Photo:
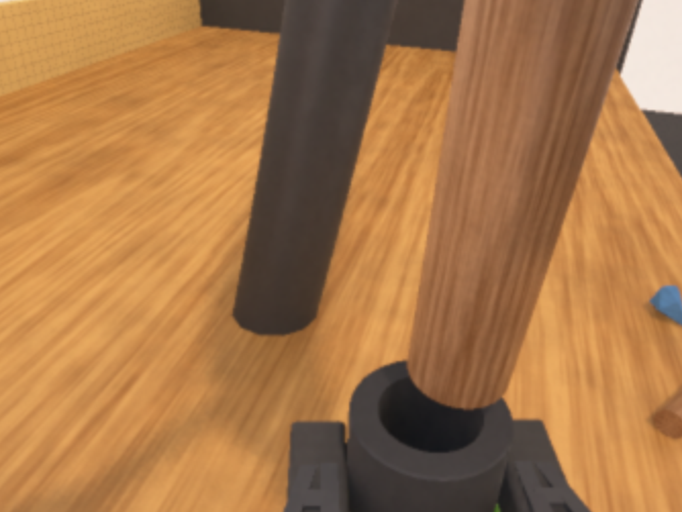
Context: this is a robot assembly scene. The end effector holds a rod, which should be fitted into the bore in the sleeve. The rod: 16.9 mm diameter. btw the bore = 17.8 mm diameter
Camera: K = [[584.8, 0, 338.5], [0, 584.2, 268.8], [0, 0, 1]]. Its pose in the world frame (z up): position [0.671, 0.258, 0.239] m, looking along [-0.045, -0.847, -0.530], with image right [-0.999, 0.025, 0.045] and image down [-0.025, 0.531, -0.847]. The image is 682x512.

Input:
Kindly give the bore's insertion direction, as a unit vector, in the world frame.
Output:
[-0.03, 0.00, -1.00]

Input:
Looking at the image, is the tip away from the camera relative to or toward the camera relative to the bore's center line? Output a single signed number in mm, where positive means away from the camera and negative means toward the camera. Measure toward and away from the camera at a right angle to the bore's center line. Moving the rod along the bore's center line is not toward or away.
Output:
+3.2

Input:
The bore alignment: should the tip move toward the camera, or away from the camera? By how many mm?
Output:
3.2 mm toward

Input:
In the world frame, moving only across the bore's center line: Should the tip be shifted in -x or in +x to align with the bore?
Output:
+x

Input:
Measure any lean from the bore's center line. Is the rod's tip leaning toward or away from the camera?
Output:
It's leaning away from the camera.

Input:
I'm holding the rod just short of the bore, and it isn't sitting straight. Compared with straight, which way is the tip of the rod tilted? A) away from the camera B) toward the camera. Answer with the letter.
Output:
A

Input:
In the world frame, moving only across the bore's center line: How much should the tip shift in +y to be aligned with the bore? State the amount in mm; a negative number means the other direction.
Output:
+2.2

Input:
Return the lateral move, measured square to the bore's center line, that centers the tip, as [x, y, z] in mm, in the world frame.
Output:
[4.2, 2.2, -0.1]

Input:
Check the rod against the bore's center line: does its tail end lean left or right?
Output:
right
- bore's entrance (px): (430, 411)
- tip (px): (458, 367)
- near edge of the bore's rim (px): (423, 451)
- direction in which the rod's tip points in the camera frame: [-0.04, 0.78, 0.63]
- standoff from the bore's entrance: 7.8 mm
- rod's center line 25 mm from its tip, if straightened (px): (479, 233)
